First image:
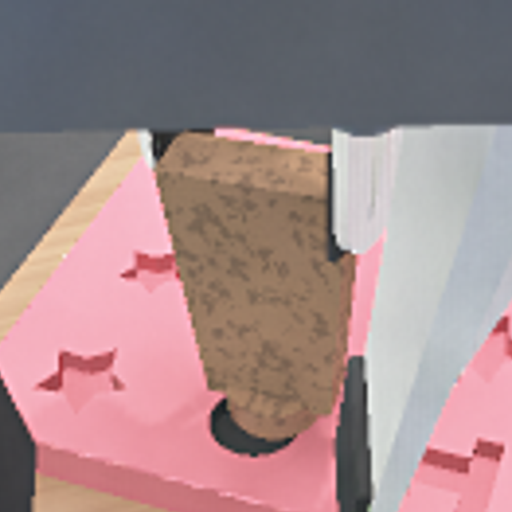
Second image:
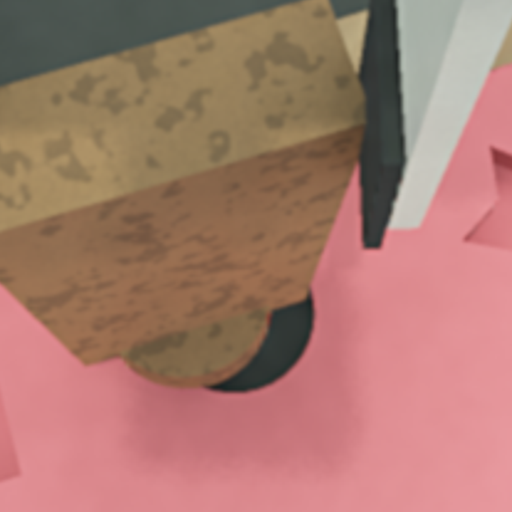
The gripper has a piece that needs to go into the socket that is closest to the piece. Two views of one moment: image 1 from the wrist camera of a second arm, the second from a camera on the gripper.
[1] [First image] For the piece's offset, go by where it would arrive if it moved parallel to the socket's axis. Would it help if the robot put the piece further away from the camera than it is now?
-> Yes
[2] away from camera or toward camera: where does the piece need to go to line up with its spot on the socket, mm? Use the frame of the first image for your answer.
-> away from camera, 4 mm
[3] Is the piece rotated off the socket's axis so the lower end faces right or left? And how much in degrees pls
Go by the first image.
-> Right, 3°
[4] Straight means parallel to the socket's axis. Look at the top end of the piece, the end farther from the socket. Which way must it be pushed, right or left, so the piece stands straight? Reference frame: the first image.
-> Right
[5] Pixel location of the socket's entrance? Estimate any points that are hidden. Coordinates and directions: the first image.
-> (254, 421)
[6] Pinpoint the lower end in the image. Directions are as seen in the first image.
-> (276, 405)
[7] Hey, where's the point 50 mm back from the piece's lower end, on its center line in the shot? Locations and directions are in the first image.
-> (267, 270)
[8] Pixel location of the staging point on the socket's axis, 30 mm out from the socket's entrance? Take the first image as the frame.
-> (252, 348)
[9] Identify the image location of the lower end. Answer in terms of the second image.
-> (187, 307)
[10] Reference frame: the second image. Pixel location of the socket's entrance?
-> (234, 313)
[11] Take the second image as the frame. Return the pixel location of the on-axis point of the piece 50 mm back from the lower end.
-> (167, 207)
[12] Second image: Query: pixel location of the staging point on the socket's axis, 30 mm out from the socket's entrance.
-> (225, 271)
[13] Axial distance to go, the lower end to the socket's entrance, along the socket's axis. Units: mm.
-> 11 mm
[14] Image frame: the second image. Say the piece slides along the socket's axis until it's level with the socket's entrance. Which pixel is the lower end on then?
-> (192, 321)
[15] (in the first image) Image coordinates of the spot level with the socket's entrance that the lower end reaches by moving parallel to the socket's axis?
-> (276, 429)
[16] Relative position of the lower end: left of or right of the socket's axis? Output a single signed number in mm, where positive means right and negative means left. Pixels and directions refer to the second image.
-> -7
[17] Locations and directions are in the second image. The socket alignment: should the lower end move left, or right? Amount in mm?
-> Right, 7 mm
